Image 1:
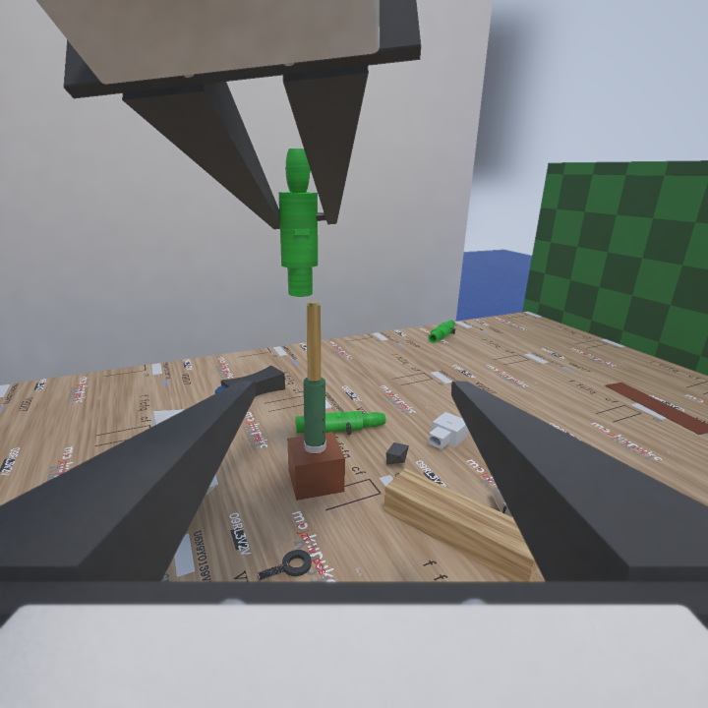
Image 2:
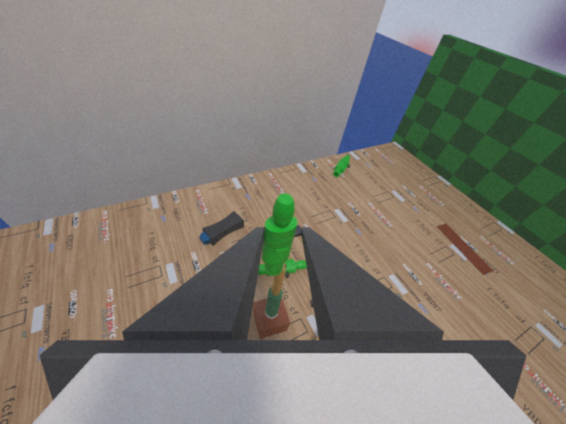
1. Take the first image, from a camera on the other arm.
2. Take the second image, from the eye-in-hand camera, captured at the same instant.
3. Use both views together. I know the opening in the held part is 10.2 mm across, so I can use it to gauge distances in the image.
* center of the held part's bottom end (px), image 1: (300, 293)
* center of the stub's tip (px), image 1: (313, 301)
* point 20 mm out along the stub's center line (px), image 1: (312, 271)
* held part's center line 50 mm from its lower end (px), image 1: (298, 211)
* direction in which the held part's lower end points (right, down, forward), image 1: [-0.02, 0.92, 0.38]
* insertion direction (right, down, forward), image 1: [-0.02, 0.93, 0.38]
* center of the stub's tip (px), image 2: (281, 265)
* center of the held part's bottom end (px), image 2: (273, 267)
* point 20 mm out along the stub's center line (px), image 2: (283, 252)
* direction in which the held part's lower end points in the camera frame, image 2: [-0.11, 0.67, 0.74]
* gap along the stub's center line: 7.1 mm
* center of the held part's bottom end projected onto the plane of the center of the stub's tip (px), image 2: (273, 271)
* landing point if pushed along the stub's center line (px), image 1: (300, 304)

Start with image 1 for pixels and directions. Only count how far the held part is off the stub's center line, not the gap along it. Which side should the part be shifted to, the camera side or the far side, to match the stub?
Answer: The far side, 6.2 mm.

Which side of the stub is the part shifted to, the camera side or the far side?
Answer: The camera side, 6.2 mm.

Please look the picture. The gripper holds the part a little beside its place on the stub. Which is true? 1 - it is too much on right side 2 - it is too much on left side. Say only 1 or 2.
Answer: 2

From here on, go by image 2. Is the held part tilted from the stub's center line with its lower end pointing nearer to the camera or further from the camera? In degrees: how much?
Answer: further, 0.2°

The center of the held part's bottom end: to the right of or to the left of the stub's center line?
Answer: left

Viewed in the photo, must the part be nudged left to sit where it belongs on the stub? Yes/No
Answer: No
